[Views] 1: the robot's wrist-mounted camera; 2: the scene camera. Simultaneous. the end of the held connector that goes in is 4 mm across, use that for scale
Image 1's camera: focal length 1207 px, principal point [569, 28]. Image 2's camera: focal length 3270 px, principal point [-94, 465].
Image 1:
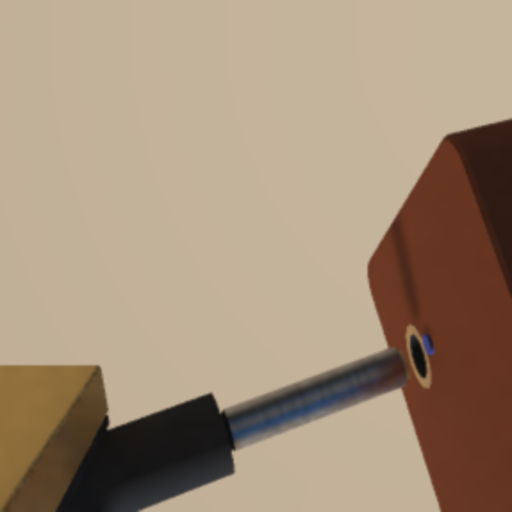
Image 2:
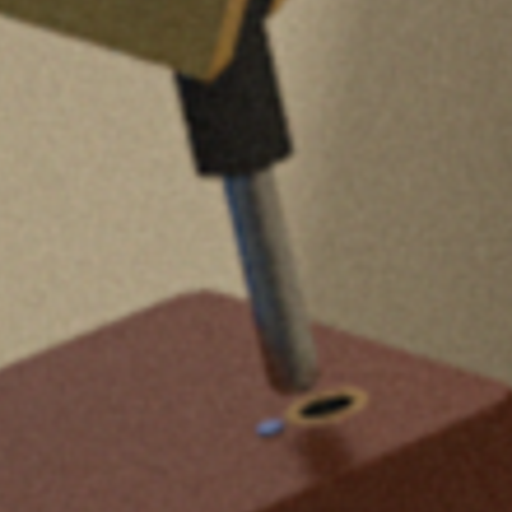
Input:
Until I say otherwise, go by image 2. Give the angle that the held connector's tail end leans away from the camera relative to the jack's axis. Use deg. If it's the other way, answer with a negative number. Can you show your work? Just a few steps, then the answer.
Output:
Tip at [296, 388]
20 mm back along its center line: [239, 137]
If it were straight, that would be at [234, 141]
The difference has a component of 3.3 px away from the camera
At about 3.53 px/mm, that's 3.3 / 3.53 = 0.9 mm
Its tail end leans asin(0.9 / 20) = 3° that way, so its tip points towards the camera
Answer: 3
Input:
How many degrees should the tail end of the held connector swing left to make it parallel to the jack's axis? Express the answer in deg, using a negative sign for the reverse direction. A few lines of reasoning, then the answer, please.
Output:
Tip at [296, 388]
20 mm back along its center line: [239, 137]
If it were straight, that would be at [234, 141]
The difference has a component of 4.9 px right
At about 13.61 px/mm, that's 4.9 / 13.61 = 0.4 mm
Its tail end leans asin(0.4 / 20) = 1° that way, so its tip points left
Answer: 1
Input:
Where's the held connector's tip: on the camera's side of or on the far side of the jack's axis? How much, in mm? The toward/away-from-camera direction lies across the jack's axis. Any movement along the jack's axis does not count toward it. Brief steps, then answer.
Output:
Image 2: tip at [296, 388], jack at [327, 406]
Image 1: tip at [404, 364], jack at [418, 356]
Let g be the gap along the axis, d the offset away from image 2's camera, and s the offset to the right in image 2
s ≈ -1.9 mm
In image 2 it looks 1.9 mm out along the axis: 0.94 g + 0.34 d = 1.9
In image 1 it looks 0.3 mm across the axis (down is positive): 0.95 d - 0.31 s = 0.3
Solving: g = 2.1 mm, d = -0.3 mm
Answer: camera's side, 0.3 mm
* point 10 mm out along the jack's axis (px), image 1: [322, 387]
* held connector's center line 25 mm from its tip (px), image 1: [144, 462]
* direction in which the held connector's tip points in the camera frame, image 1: [0.87, -0.23, 0.43]
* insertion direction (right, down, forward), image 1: [0.88, -0.18, 0.45]
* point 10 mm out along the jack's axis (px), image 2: [297, 285]
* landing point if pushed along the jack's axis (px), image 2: [302, 414]
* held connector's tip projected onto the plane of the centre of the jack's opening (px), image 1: [424, 357]
